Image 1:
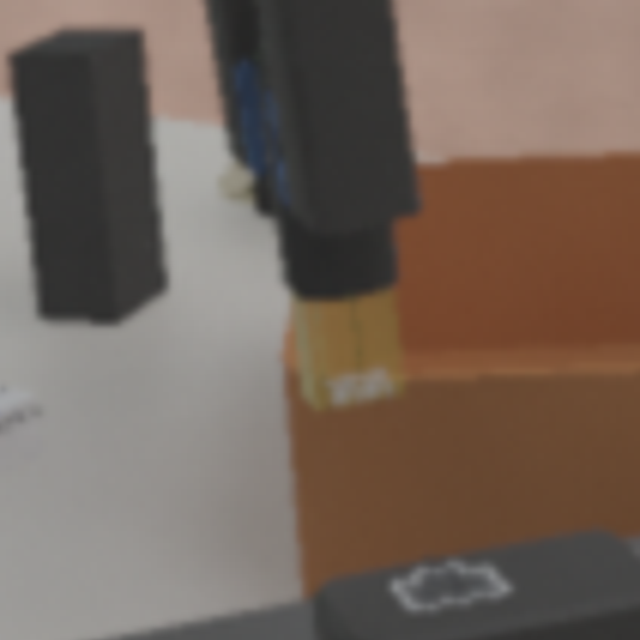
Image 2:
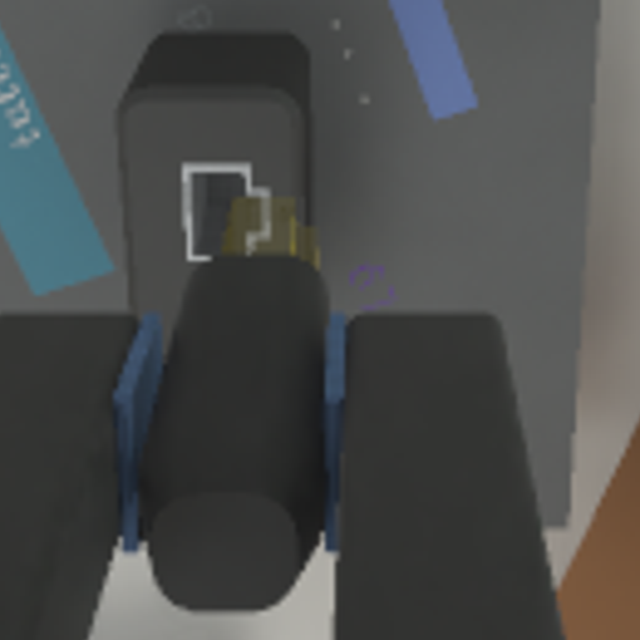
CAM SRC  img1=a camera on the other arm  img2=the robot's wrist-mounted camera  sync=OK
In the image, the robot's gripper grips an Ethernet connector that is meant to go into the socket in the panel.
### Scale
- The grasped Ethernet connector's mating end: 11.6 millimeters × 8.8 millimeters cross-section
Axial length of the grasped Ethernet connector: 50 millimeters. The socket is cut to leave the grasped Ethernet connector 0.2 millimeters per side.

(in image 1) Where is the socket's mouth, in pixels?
[450, 588]
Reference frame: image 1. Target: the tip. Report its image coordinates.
[353, 395]
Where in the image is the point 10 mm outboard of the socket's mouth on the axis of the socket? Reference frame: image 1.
[446, 517]
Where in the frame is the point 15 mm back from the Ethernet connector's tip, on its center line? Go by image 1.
[341, 284]
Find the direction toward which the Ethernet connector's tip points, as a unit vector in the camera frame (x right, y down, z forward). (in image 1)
[0.10, 0.85, 0.52]
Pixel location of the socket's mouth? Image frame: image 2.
[218, 214]
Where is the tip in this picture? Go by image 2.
[266, 246]
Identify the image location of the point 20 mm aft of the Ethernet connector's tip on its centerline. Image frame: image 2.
[253, 342]
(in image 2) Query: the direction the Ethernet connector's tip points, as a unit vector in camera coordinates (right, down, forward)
[-0.02, -0.30, 0.95]
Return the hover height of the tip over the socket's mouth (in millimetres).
25
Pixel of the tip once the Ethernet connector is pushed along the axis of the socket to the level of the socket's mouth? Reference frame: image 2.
[281, 150]
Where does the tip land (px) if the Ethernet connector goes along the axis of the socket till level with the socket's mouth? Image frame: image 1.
[366, 575]
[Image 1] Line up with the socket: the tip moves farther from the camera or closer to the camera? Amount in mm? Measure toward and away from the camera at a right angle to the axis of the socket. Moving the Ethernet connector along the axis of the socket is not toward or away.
5 mm closer
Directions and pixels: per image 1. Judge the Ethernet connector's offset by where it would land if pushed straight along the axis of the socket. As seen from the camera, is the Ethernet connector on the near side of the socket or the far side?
far
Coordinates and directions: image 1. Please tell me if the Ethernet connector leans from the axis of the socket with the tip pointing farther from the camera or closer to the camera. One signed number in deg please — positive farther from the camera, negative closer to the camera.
0
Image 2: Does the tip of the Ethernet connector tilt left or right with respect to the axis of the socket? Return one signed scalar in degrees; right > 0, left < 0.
-1
